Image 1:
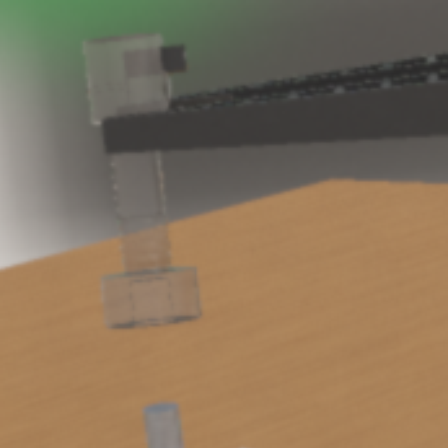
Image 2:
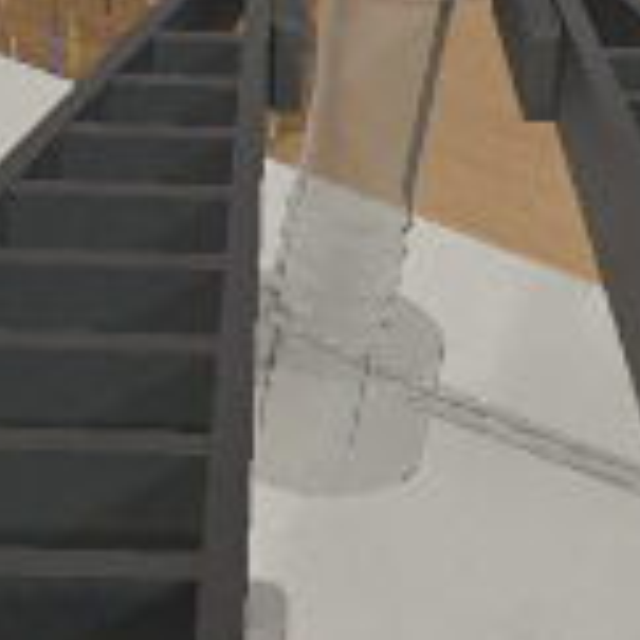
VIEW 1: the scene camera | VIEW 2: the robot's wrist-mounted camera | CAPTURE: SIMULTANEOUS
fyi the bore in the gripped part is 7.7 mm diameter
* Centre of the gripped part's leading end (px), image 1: [153, 322]
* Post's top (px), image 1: [160, 407]
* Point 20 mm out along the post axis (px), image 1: [147, 308]
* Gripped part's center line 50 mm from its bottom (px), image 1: [125, 66]
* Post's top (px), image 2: [245, 602]
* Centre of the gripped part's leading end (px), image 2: [305, 432]
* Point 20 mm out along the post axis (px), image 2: [253, 387]
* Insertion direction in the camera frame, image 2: [-0.05, 0.94, 0.33]
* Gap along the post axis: 16 mm
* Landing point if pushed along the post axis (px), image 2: [297, 605]
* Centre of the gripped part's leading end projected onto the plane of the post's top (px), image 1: [164, 401]
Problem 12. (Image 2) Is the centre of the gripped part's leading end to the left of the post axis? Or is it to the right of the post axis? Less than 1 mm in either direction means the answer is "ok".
Right
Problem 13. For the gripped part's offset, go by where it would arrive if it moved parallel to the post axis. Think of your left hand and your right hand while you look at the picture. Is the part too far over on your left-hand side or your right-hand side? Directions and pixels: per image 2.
It's too far over on the right-hand side.
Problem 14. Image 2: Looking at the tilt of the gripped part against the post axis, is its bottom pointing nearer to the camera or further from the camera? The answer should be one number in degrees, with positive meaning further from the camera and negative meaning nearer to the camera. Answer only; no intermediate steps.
0
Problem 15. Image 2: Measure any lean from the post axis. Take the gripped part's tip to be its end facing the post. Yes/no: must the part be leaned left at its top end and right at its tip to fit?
yes
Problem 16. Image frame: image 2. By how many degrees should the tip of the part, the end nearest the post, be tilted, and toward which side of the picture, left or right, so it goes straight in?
8° to the right
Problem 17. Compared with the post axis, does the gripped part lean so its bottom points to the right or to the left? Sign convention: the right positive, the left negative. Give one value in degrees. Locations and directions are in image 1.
-1
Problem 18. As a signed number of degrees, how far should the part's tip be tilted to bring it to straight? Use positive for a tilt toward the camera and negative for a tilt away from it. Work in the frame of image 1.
-8°
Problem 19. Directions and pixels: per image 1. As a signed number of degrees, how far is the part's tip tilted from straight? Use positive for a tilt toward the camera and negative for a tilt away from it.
+8°
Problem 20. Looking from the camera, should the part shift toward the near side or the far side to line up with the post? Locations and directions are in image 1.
Near side
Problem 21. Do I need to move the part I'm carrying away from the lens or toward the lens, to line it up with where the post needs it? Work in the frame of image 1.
I need to move it toward the lens.
